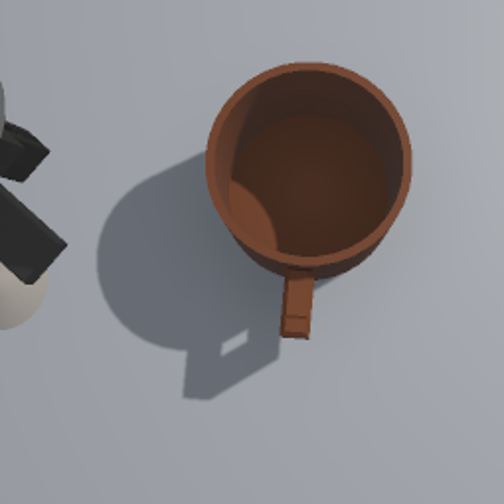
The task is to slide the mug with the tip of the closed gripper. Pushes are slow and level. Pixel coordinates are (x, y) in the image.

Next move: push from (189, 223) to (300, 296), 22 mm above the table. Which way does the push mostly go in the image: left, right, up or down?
right

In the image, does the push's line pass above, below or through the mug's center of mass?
Below it

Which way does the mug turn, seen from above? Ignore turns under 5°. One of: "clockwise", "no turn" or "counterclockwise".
counterclockwise
